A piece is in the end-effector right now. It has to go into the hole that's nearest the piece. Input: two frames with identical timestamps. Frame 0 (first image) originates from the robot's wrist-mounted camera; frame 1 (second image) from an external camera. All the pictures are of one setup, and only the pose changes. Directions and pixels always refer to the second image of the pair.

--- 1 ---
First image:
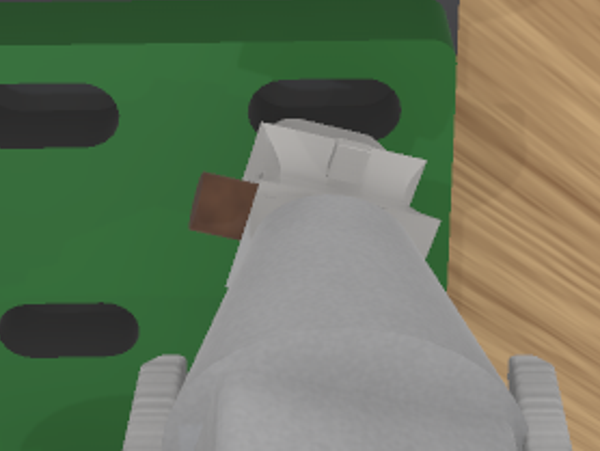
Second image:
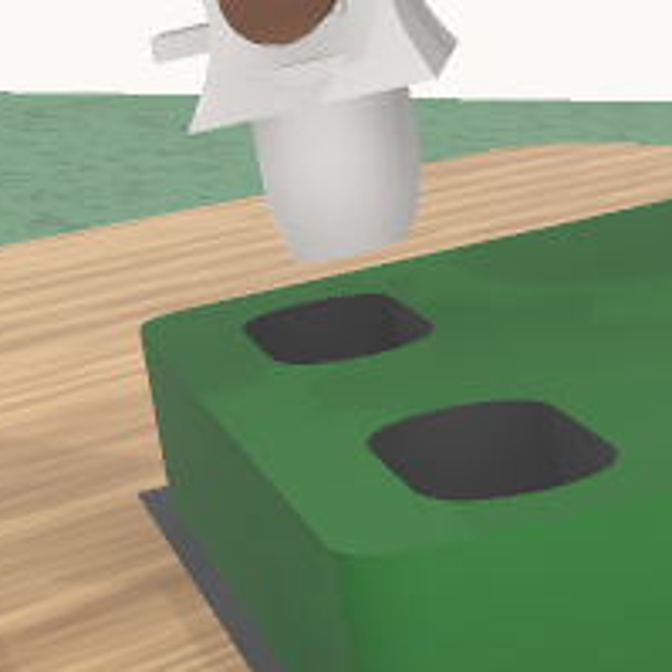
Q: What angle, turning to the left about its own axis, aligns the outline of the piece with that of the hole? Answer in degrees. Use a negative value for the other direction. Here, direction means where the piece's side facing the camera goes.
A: -17
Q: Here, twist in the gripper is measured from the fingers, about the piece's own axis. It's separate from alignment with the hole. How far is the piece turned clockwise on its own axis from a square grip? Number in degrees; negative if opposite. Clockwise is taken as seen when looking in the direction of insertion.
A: +17
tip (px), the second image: (356, 235)
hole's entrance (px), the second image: (334, 327)
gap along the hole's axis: 6.5 mm

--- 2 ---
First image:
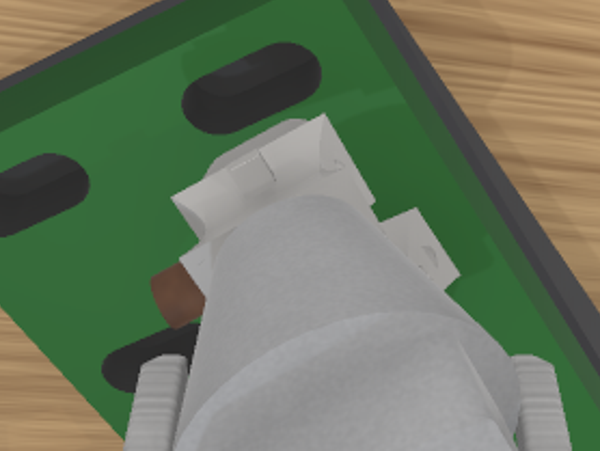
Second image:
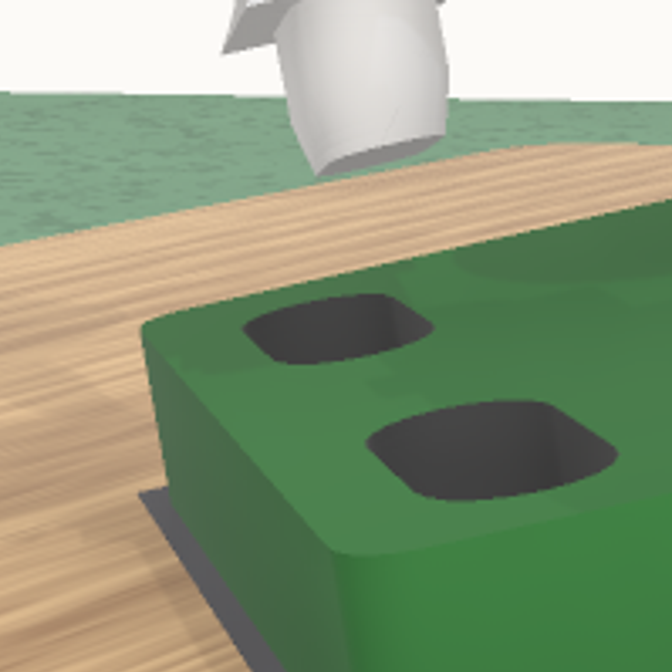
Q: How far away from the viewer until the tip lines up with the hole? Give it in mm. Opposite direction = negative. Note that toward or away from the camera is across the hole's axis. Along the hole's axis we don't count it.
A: -0.9
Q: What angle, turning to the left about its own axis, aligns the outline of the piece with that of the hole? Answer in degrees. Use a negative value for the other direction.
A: -3
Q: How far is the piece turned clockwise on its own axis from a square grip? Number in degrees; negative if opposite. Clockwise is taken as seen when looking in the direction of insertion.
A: -26
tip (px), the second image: (378, 156)
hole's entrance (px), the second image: (334, 327)
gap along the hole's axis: 12.0 mm

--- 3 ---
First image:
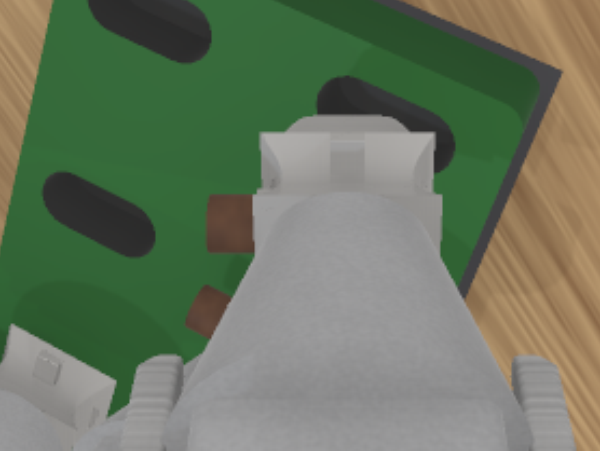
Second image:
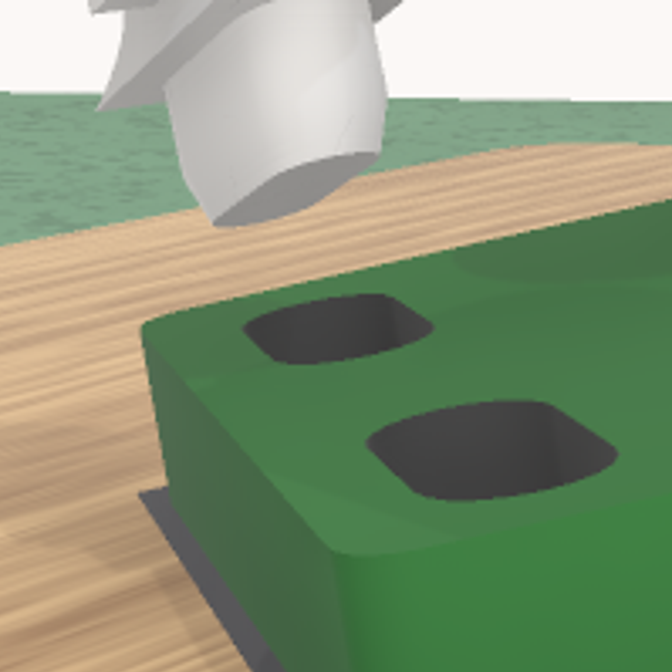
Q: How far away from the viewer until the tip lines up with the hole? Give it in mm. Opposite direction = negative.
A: +3.5
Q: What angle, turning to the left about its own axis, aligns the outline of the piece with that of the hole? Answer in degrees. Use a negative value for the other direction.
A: +16
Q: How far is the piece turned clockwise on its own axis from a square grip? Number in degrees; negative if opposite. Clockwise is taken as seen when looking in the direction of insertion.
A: 0
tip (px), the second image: (293, 191)
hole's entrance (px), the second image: (334, 327)
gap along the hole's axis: 11.3 mm

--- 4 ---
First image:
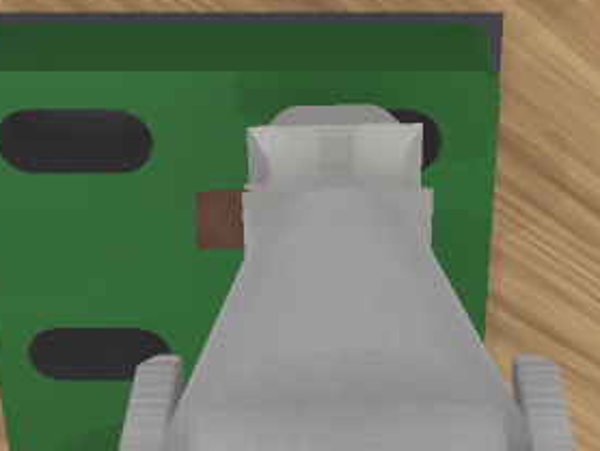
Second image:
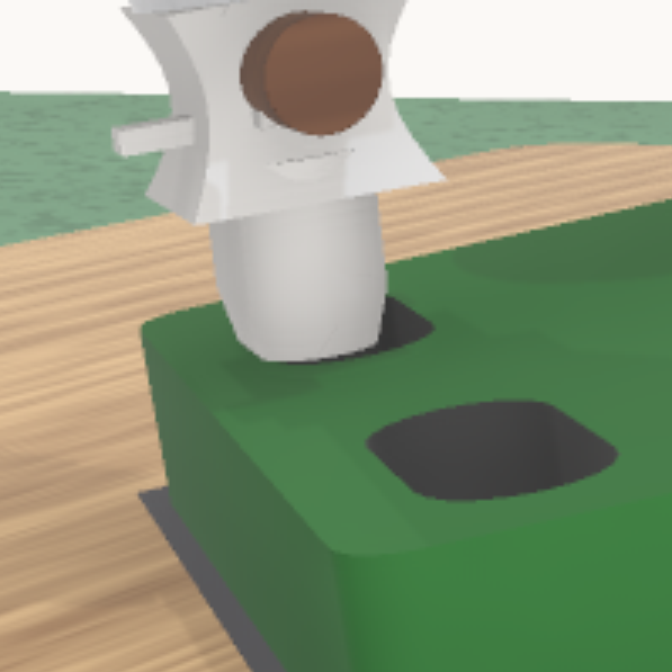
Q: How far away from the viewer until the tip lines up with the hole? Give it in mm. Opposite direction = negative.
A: +5.1
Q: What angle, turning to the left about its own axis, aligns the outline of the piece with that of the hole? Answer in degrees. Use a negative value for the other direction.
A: 0
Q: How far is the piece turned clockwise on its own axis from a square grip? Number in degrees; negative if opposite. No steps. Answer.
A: 0
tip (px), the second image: (305, 339)
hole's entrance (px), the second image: (334, 327)
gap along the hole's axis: 0.6 mm

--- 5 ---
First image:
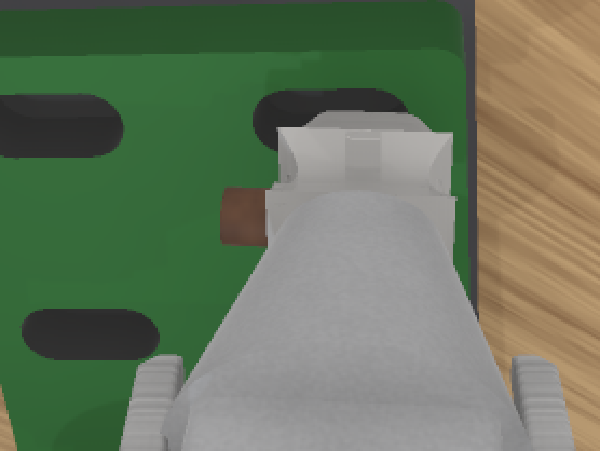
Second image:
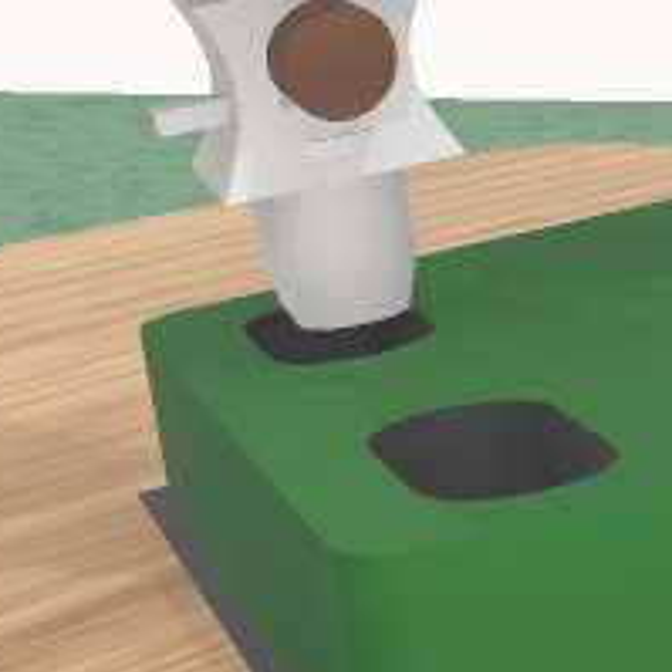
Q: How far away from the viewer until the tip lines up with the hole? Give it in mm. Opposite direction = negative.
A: -6.0
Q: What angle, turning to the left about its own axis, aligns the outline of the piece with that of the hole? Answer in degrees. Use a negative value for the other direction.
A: -3
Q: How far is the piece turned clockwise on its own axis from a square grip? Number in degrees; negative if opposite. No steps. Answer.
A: 0
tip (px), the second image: (343, 303)
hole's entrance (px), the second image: (334, 327)
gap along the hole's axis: 0.6 mm

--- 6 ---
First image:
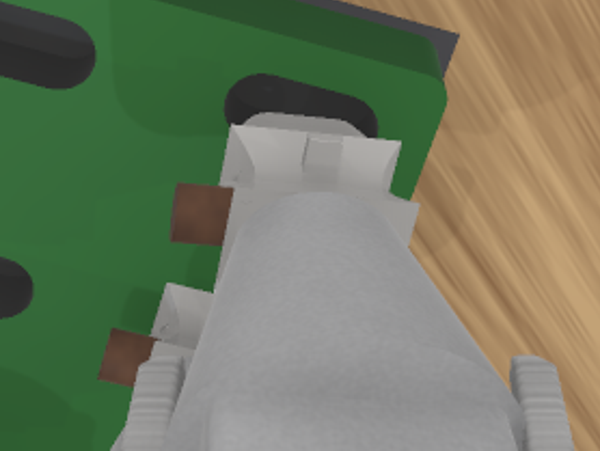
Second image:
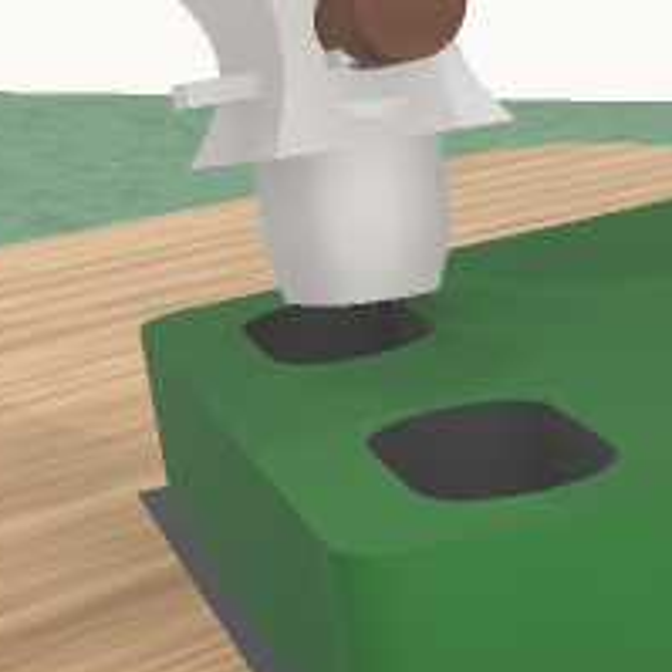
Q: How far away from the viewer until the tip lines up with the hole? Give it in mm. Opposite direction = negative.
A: -0.8
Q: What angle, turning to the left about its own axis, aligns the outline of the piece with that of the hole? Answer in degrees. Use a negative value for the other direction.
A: +6
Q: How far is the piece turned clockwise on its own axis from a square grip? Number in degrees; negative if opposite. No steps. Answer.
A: +12
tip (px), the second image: (360, 296)
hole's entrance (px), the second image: (334, 327)
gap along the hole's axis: 1.9 mm
